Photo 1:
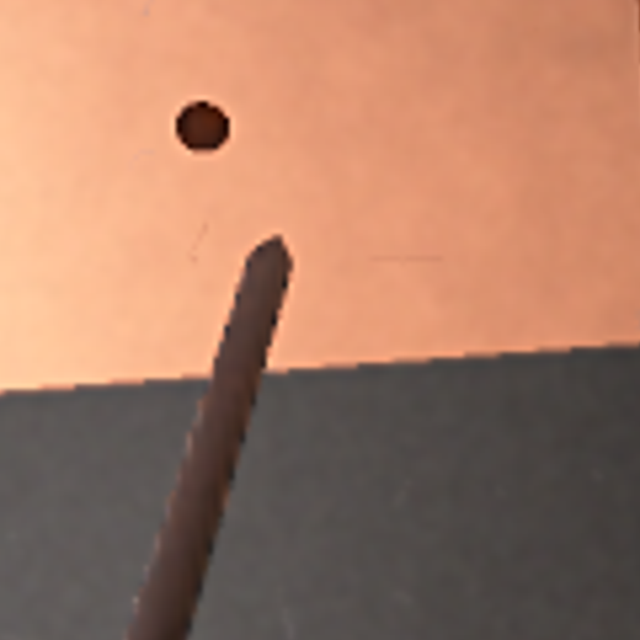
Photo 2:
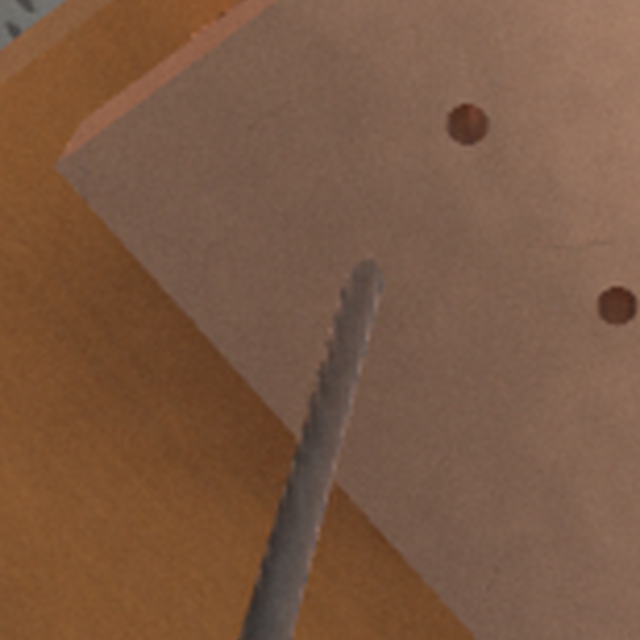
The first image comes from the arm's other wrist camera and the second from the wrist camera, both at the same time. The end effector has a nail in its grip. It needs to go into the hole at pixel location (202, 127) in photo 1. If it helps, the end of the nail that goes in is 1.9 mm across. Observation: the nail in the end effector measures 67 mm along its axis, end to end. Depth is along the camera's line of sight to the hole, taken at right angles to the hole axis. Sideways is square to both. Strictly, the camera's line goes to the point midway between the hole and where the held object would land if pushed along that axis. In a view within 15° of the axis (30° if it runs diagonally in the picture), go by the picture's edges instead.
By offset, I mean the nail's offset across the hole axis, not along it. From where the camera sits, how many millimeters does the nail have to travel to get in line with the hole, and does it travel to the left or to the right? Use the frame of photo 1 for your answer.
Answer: 5 mm, to the left

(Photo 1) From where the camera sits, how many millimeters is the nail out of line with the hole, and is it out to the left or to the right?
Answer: 5 mm, to the right
